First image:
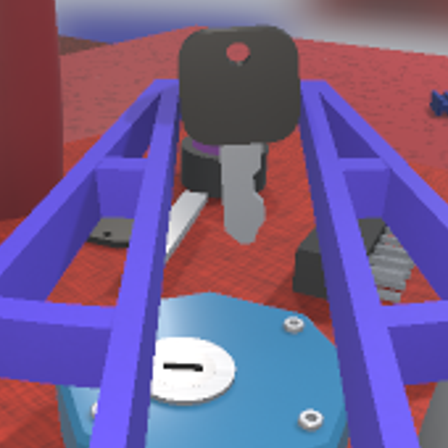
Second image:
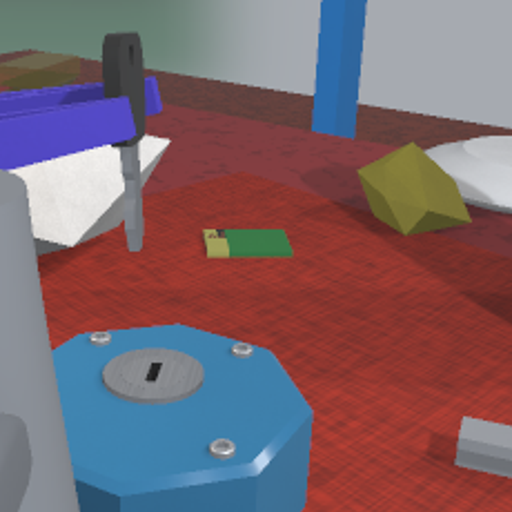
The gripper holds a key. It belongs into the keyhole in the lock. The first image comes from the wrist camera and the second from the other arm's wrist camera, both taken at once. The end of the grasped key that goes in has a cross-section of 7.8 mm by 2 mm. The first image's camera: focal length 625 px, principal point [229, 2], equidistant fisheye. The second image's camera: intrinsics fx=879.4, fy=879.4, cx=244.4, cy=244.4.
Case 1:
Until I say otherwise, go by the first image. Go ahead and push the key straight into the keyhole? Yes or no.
No. Swing the key's upper end 6° right and 5° farther from the camera, pivoting on its lower end. Shift the key 11.2 mm left and 1.5 mm farther from the camera. Then push it straight in.
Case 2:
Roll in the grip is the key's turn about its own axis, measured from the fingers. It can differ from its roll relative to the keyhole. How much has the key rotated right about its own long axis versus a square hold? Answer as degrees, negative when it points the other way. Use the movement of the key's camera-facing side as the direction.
0
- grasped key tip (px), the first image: [246, 240]
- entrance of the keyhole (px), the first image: [182, 367]
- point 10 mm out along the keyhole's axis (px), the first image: [183, 330]
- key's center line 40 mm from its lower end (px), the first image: [236, 31]
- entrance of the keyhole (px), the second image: [153, 372]
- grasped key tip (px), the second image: [135, 249]
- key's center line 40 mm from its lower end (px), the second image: [122, 35]
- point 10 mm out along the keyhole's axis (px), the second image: [154, 331]
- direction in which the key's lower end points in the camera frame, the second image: [0.03, 0.96, 0.26]
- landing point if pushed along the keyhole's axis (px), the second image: [135, 398]
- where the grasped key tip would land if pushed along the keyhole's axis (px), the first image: [236, 374]
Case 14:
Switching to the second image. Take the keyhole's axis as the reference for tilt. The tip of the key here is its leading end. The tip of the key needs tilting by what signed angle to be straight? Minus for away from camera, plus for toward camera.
-7°
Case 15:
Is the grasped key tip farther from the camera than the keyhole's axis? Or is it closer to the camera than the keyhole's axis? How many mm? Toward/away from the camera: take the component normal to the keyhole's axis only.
closer, 10.7 mm
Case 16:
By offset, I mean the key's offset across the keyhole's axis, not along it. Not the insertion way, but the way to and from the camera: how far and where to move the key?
10.7 mm farther from the camera
